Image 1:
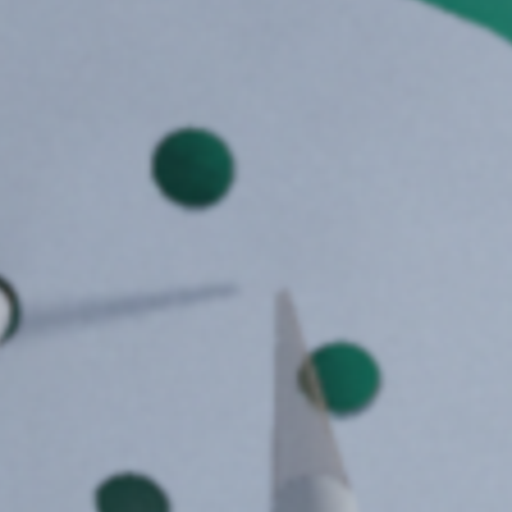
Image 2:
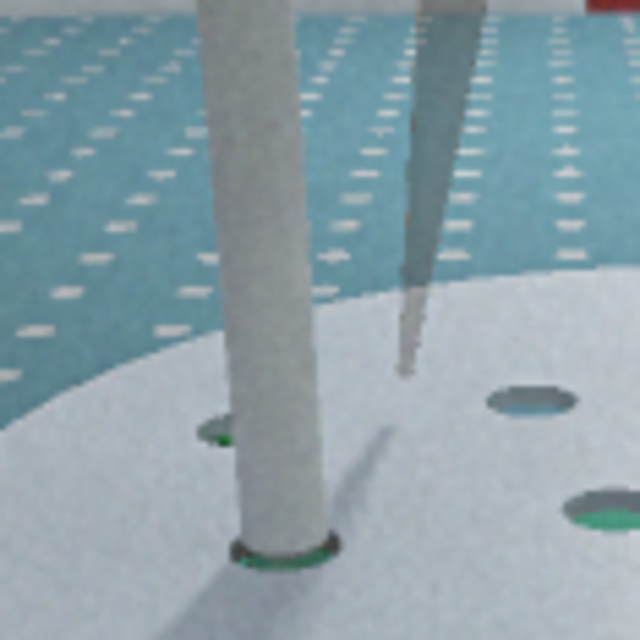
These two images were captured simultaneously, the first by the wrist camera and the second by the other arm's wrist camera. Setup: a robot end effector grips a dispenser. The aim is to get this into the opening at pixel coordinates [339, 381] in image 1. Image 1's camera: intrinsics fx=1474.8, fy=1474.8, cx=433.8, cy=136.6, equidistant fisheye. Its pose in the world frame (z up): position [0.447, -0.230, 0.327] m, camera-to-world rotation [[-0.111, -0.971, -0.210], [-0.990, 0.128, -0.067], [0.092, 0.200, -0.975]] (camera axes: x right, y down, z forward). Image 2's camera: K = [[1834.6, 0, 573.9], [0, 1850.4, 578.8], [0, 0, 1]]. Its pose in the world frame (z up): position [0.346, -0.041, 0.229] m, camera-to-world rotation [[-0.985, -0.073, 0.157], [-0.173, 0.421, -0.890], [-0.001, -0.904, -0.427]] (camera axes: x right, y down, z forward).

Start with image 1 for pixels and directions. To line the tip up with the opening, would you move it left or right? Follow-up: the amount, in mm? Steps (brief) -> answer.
Tip at (283, 294), opening at (339, 381)
Gap along the axis ≈ 3.6 mm
Pushed straight in, it lands at (283, 285)
Its miss has a component of 52.4 px left
Scale that way ≈ 8.44 px/mm
Offset = 52.4 / 8.44 = 6.2 mm
Answer: right, 6.2 mm
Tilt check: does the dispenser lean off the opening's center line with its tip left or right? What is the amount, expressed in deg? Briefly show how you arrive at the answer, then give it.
Tip at (283, 294)
30 mm back along its center line: (302, 430)
If it were straight, that would be at (281, 389)
The difference has a component of 18.6 px right
At about 10.4 px/mm, that's 18.6 / 10.4 = 1.8 mm
Its back end leans asin(1.8 / 30) = 3° that way, so its tip points left
Answer: left, 3°
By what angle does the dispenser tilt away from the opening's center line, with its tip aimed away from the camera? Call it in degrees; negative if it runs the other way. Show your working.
If it were straight, the dispenser would be seen about 18° from end-on
It's seen about 26° from end-on
Its back end leans 26 - 18 = 8° farther from the camera, so its tip points closer to the camera
Answer: -8
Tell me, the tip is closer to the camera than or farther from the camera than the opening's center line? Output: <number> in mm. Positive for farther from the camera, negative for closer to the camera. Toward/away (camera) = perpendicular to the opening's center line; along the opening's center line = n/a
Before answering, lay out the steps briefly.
Image 1: tip at (283, 294), opening at (339, 381)
Image 2: tip at (404, 377), opening at (531, 400)
Let g be the gap along the axis, d the offset away from image 1's camera, and s the offset to the right in image 1
s ≈ -6.2 mm
In image 1 it looks -10.4 mm out along the axis: 0.36 g + 0.93 d + 0.05 s = -10.4
In image 2 it looks 2.6 mm out along the axis: 0.94 g - 0.1 d + 0.32 s = 2.6
Solving: g = 3.6 mm, d = -12.2 mm
Answer: -12.2
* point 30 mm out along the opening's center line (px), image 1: (348, 487)
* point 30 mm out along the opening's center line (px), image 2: (528, 119)
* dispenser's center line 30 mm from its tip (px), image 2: (440, 91)
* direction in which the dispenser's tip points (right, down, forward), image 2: [-0.16, 0.90, 0.41]
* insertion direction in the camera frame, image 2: [0.00, 0.90, 0.43]
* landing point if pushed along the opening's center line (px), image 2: (405, 409)
